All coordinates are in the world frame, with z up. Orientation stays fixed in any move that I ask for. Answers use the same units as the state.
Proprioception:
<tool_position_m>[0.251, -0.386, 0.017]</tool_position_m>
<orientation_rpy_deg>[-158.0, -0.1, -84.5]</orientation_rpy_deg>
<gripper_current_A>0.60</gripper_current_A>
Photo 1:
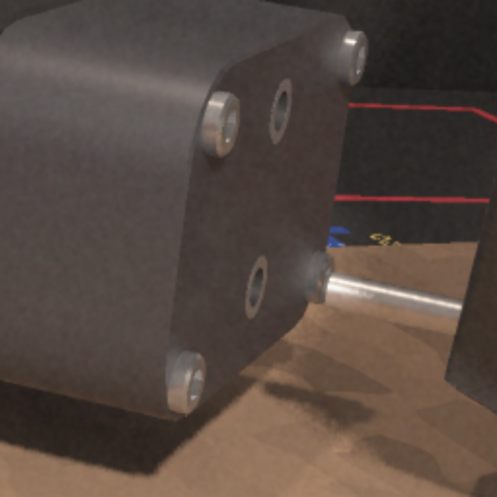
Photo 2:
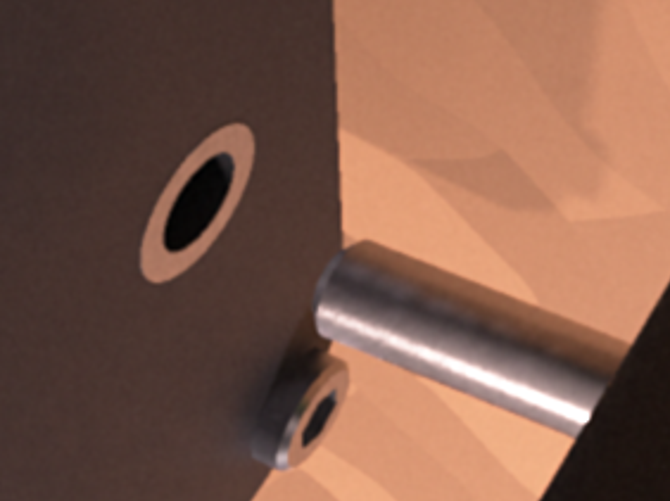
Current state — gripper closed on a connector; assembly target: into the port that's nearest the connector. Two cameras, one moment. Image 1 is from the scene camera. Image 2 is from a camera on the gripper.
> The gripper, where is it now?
[0.251, -0.386, 0.017]

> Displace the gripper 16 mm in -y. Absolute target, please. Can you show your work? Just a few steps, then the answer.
Now at [0.251, -0.386, 0.017]
Move by [0.000, -0.016, 0.000]
x: 0.251 + 0.000 = 0.251
y: -0.386 - 0.016 = -0.402
z: 0.017 + 0.000 = 0.017
Answer: [0.251, -0.402, 0.017]

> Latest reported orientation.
[-158.0, -0.1, -84.5]
